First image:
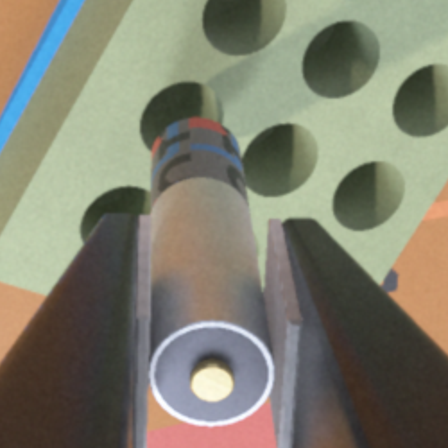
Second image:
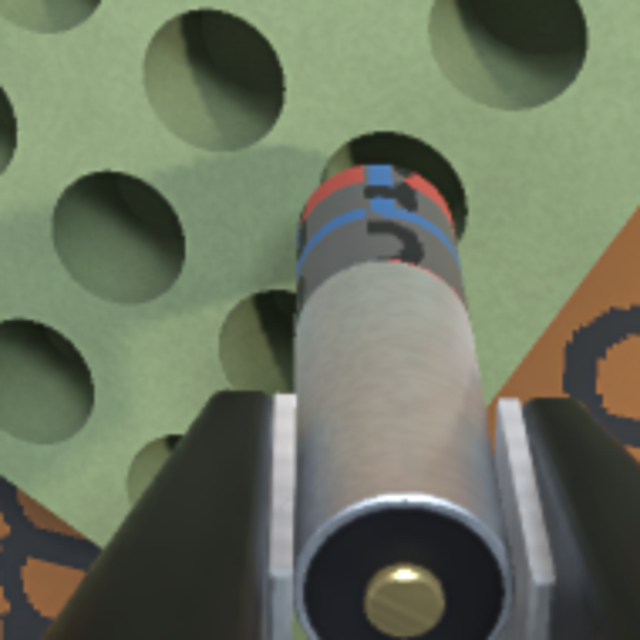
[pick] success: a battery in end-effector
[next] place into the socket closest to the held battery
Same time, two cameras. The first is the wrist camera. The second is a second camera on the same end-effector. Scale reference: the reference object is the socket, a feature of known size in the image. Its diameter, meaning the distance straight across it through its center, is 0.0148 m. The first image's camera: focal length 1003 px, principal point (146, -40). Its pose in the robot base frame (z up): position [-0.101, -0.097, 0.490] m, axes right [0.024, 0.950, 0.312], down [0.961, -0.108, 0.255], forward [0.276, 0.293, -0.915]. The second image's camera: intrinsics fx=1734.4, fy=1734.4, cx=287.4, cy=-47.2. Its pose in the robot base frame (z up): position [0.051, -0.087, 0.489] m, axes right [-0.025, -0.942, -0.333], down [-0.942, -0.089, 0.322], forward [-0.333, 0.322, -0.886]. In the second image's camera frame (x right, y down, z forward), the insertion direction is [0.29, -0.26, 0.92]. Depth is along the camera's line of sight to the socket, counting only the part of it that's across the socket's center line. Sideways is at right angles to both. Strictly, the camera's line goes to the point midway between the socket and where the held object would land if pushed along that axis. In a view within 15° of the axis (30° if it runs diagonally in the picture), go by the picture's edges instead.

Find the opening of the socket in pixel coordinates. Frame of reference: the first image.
(182, 121)
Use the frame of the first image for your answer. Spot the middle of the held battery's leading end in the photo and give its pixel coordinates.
(195, 156)
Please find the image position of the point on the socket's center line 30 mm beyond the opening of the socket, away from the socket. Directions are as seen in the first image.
(246, 221)
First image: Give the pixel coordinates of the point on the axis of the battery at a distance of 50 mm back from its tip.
(211, 376)
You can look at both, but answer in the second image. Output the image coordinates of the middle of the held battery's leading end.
(375, 234)
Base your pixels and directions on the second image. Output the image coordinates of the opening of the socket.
(392, 203)
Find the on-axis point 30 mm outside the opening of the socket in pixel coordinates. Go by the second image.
(303, 348)
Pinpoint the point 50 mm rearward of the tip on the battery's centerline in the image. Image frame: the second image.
(403, 594)
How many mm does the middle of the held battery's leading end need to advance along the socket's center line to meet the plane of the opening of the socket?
9.6 mm
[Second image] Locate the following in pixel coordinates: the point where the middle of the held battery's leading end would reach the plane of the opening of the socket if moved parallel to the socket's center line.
(399, 193)
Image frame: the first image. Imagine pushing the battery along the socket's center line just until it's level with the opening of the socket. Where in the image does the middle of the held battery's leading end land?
(177, 128)
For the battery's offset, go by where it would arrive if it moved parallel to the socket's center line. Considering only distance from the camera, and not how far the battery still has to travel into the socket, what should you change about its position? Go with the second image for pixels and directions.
Move it farther from the camera
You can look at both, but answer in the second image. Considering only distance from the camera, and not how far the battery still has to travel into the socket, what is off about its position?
It is too close to the camera
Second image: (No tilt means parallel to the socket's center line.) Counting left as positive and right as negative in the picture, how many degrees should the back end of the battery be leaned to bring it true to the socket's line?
16°
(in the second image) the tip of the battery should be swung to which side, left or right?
right
